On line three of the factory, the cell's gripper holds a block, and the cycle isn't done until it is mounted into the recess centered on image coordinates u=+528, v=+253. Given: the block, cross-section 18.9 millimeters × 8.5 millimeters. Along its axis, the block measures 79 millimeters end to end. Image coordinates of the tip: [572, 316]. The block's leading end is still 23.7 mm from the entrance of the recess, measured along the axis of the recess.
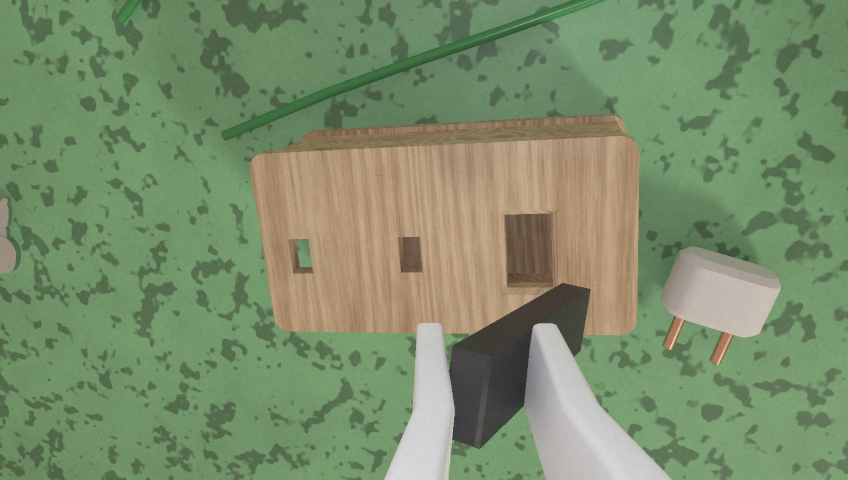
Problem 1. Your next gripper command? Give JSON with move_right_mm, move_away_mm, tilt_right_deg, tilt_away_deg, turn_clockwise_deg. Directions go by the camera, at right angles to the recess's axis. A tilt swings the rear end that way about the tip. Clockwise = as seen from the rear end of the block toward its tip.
{"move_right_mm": -14.7, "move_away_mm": -10.7, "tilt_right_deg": 16, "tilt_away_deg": 11, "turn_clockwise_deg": -8}
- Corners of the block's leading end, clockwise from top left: [565, 285], [588, 290], [579, 346], [557, 340]
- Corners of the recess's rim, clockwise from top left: [502, 216], [550, 214], [552, 289], [506, 289]
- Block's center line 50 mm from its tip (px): [515, 359]
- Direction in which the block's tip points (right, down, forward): [0.46, -0.10, 0.88]
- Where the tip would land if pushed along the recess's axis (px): [571, 286]
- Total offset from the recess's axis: 18.2 mm
